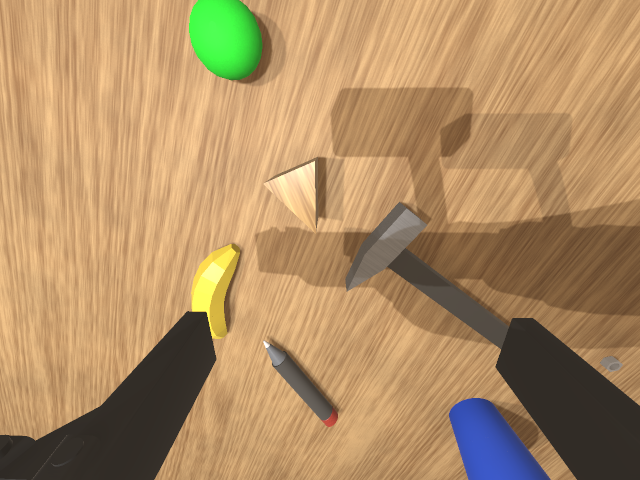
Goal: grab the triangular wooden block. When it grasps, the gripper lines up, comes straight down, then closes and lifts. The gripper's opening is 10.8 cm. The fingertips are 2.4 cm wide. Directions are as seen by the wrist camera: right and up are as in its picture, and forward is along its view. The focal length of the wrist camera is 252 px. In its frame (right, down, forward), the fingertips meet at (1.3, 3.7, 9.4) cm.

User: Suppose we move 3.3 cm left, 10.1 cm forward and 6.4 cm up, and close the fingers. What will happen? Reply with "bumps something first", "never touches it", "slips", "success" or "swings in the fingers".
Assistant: success
